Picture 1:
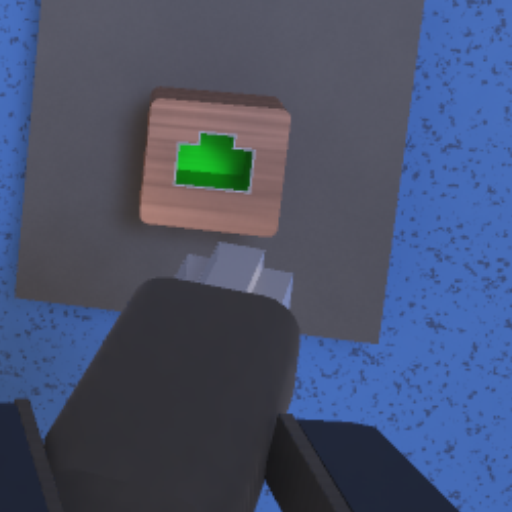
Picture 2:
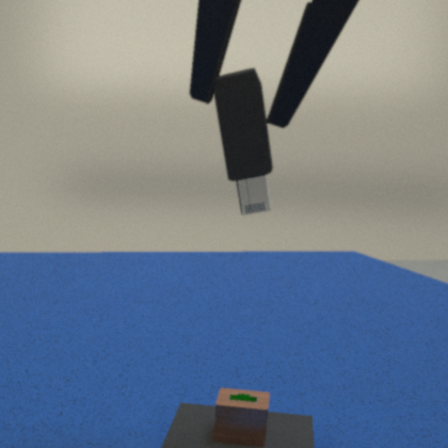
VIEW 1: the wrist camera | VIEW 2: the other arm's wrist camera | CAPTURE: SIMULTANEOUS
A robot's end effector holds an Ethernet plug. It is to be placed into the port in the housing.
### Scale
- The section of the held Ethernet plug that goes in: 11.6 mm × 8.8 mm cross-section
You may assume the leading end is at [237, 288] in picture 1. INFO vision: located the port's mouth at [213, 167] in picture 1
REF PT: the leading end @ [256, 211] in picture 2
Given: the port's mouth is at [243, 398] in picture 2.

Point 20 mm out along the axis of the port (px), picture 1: [219, 189]
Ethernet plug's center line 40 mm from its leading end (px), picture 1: [155, 465]
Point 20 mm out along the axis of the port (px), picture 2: [246, 355]
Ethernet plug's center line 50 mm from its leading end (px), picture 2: [236, 80]
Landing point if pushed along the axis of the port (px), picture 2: [241, 398]
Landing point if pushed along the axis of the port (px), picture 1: [208, 167]

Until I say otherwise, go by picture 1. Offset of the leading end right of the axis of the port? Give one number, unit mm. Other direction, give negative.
-0.9

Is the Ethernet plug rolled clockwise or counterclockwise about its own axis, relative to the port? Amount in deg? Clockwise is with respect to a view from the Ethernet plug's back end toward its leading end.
0°

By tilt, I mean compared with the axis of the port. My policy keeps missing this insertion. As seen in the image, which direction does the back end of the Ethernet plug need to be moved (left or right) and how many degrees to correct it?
Right, 13 degrees

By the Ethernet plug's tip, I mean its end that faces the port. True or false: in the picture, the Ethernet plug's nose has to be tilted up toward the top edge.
False

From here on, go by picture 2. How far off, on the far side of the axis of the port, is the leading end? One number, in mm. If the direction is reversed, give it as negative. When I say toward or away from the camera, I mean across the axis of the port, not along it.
0.0

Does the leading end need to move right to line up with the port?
Yes
